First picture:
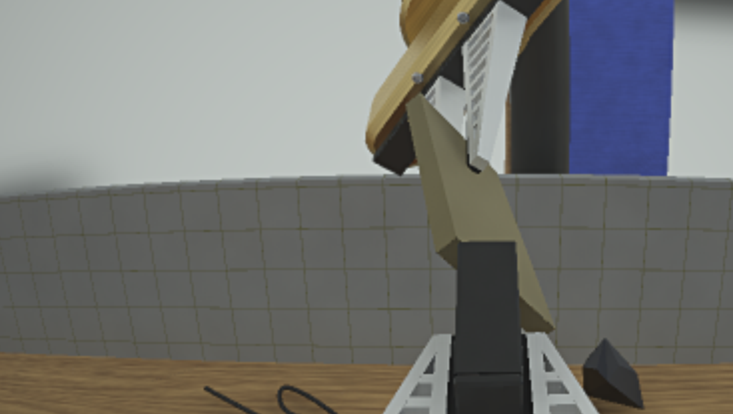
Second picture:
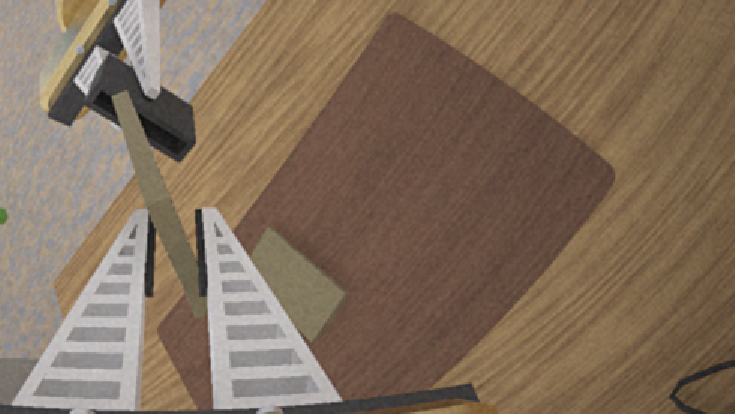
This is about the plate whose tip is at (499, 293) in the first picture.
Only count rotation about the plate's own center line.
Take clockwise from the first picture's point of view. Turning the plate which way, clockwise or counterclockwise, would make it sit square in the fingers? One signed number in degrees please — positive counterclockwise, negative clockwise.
17.8
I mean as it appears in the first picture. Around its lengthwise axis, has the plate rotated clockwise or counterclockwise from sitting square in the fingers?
Clockwise
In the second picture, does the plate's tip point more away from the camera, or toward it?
Away
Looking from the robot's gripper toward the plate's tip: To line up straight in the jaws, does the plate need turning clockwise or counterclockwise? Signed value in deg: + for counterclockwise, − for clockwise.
-17.8
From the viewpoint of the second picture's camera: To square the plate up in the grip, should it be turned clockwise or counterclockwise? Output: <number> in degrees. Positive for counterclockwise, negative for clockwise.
-17.8
